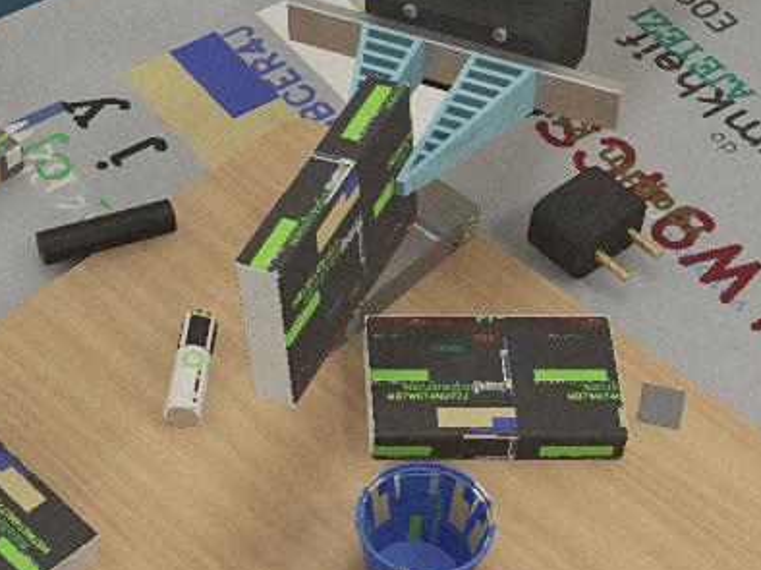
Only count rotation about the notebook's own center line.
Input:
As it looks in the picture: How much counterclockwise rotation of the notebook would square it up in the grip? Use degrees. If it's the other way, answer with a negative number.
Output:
-4
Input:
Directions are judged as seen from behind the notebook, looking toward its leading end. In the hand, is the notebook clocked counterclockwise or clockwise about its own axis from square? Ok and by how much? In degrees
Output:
4° clockwise
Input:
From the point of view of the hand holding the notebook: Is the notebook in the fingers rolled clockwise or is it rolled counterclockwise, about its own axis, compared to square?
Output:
clockwise
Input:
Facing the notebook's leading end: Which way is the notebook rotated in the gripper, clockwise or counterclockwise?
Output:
counterclockwise
